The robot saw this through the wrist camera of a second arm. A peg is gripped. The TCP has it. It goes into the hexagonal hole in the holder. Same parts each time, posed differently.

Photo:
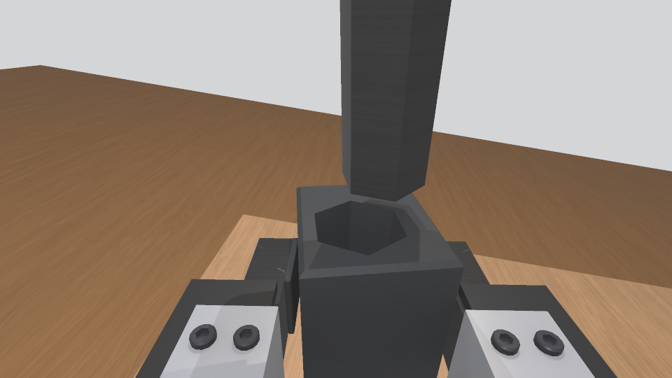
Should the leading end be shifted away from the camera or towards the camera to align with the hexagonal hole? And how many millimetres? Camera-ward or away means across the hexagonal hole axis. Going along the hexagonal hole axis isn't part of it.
8.5 mm towards
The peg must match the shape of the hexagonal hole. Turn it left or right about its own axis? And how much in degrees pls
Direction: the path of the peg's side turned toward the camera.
3 deg left
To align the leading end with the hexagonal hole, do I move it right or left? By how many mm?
5.0 mm left
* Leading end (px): x=381, y=178
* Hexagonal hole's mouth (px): x=358, y=224

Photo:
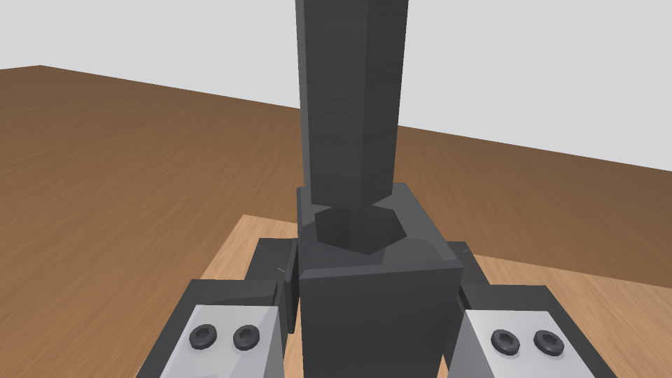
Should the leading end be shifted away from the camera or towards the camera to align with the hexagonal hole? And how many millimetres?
0.5 mm towards
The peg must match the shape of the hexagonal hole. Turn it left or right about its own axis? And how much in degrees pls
7 deg left
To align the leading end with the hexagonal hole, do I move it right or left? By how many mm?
3.3 mm right
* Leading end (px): x=346, y=188
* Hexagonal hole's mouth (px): x=358, y=224

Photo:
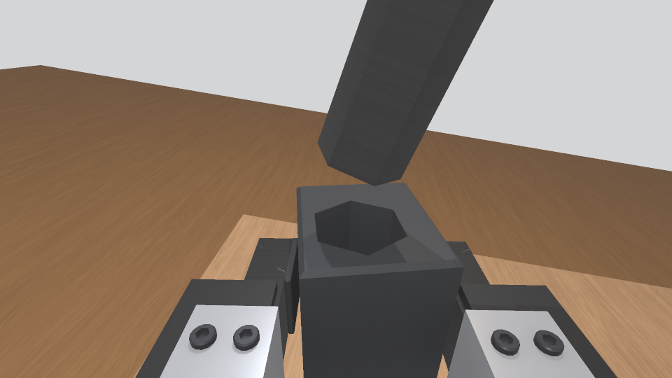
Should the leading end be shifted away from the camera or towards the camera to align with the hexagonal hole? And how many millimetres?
3.7 mm towards
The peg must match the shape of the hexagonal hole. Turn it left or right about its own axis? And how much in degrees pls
9 deg left
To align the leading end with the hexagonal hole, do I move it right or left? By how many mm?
0.7 mm right
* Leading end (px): x=358, y=160
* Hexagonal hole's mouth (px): x=358, y=224

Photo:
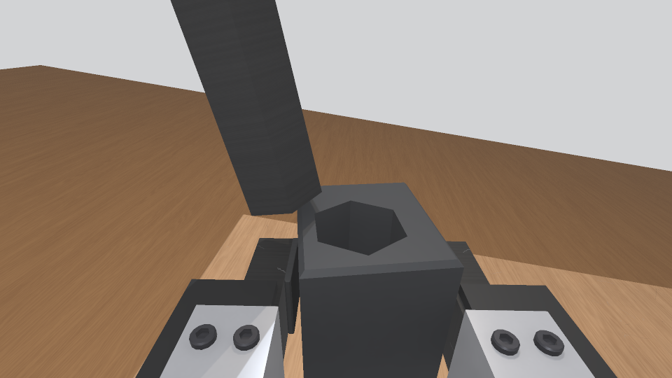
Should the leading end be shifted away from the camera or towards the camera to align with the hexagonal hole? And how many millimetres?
9.9 mm towards
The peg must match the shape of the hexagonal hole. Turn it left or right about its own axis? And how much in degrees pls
13 deg left
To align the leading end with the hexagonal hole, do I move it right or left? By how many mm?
19.0 mm right
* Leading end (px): x=283, y=195
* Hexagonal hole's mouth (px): x=358, y=224

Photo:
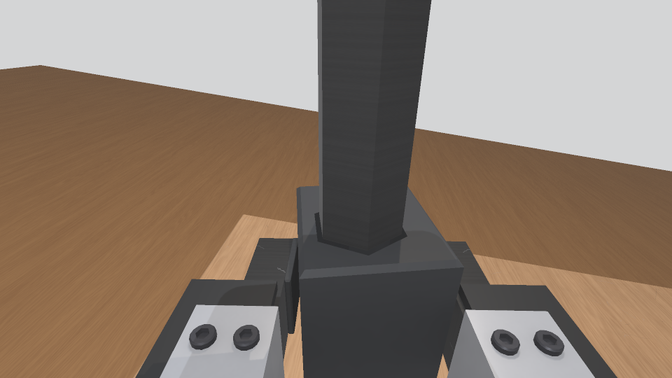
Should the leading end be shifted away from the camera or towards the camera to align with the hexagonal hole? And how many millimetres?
0.0 mm
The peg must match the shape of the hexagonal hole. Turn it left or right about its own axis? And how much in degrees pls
0 deg
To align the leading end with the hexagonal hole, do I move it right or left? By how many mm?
0.0 mm
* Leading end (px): x=358, y=223
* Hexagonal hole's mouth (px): x=358, y=224

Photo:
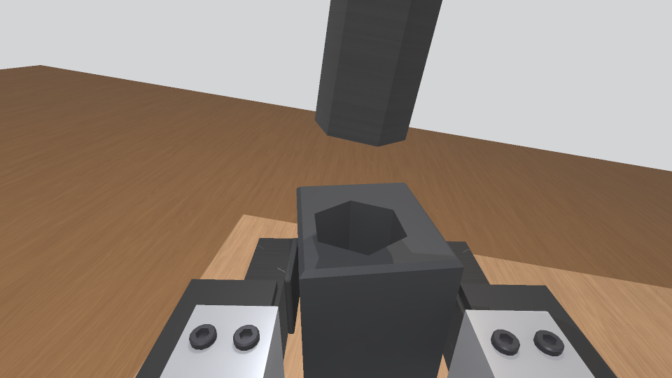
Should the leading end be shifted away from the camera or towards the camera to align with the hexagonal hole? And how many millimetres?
5.2 mm towards
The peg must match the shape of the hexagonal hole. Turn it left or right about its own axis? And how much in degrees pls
10 deg left
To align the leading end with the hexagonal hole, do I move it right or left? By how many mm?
1.0 mm right
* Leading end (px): x=359, y=129
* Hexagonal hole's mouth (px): x=358, y=224
